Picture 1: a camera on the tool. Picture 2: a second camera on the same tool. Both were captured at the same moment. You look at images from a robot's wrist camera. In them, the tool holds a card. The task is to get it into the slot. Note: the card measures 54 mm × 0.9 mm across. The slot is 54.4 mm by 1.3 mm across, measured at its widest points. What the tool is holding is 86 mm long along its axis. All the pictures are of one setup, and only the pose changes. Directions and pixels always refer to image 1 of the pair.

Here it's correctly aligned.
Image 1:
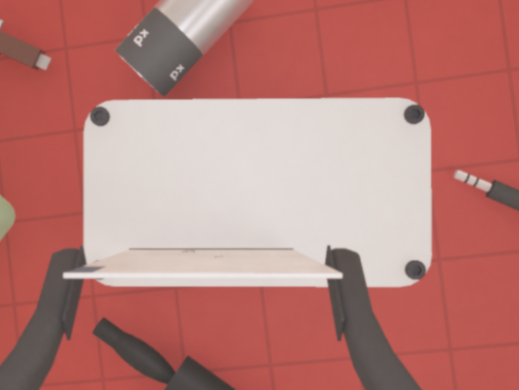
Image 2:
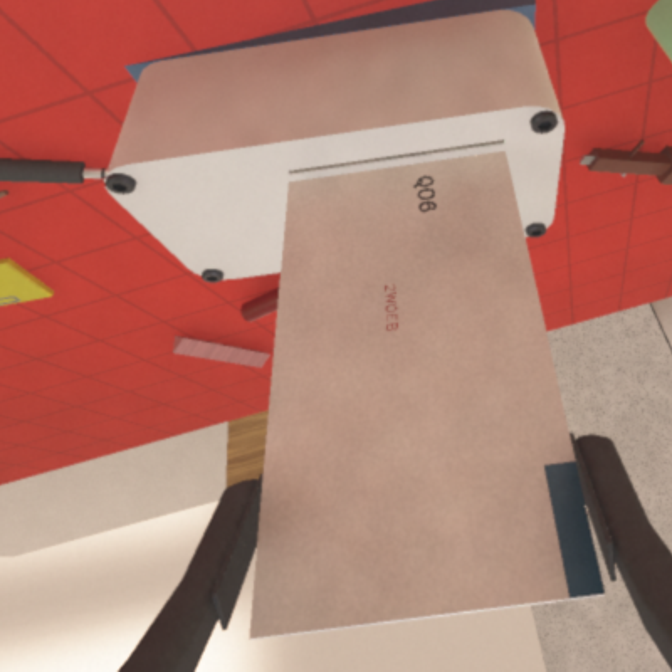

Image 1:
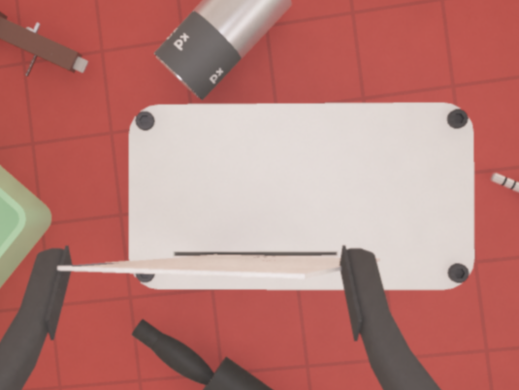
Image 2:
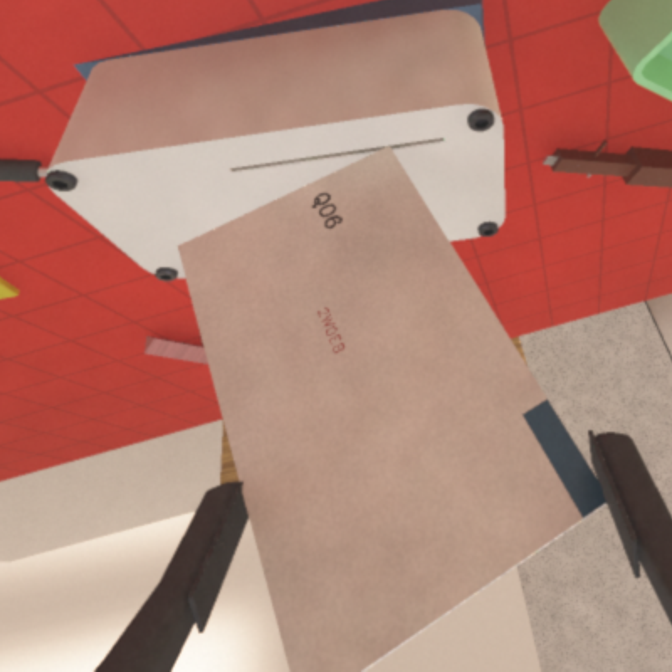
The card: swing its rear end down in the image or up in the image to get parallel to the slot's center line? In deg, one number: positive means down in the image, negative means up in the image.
2.0

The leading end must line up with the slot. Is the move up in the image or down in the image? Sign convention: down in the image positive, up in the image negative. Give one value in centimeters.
-0.1

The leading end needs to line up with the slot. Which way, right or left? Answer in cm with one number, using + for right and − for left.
-1.1

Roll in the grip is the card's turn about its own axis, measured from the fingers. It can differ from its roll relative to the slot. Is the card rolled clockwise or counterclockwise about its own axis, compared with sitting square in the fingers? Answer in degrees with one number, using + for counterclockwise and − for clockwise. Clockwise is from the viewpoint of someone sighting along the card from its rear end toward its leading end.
-0.4

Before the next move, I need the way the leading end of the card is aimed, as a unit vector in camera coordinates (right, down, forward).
[0.41, 0.04, 0.91]

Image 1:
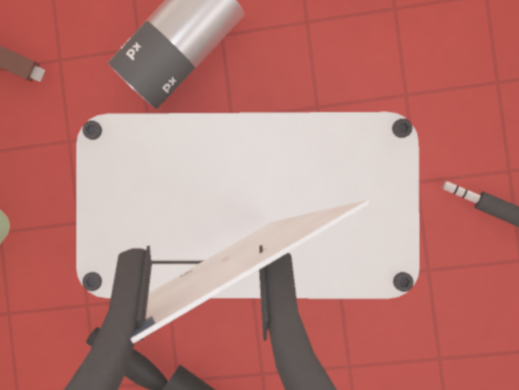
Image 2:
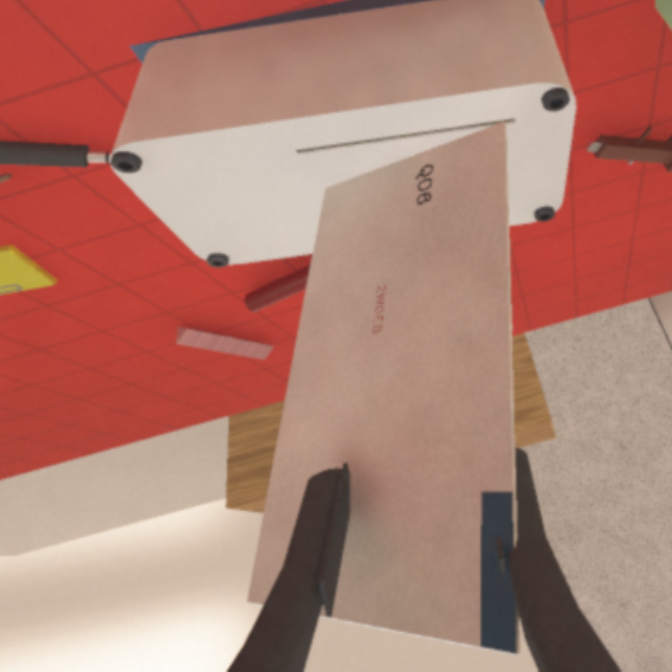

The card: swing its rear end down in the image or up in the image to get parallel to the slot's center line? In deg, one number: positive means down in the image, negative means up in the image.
3.6

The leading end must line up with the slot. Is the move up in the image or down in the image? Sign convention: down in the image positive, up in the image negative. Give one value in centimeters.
0.0

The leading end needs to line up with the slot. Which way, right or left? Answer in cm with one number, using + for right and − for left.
0.0

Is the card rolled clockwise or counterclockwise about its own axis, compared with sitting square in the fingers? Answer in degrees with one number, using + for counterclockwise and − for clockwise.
29.7

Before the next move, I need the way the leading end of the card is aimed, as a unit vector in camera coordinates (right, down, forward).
[-0.12, 0.08, 0.99]
